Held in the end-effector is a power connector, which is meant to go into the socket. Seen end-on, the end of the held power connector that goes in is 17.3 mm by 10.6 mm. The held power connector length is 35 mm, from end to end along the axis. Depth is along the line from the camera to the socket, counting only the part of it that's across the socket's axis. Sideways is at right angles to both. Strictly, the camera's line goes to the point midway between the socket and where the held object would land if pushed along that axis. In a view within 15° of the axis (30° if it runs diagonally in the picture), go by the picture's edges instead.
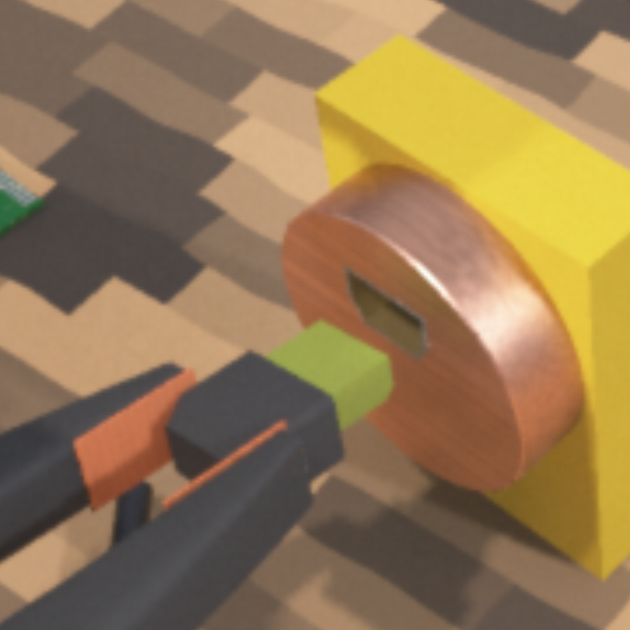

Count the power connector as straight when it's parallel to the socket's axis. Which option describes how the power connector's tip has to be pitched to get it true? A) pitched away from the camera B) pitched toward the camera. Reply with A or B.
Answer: B
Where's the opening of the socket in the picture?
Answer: (387, 316)
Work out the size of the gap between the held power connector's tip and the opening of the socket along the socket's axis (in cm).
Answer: 0.85 cm
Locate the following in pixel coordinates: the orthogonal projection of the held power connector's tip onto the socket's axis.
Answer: (351, 345)
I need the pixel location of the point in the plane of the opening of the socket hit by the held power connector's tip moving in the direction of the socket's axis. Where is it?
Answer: (394, 333)
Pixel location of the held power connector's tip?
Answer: (359, 361)
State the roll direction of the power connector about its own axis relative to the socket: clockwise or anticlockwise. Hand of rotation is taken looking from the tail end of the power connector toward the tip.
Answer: anticlockwise
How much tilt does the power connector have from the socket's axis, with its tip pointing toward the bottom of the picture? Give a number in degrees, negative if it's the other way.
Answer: 5
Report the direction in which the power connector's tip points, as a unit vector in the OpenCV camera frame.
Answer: [0.67, -0.45, 0.59]
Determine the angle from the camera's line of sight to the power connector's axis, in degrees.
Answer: 62°
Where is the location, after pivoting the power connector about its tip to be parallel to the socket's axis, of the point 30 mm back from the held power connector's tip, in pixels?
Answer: (227, 468)
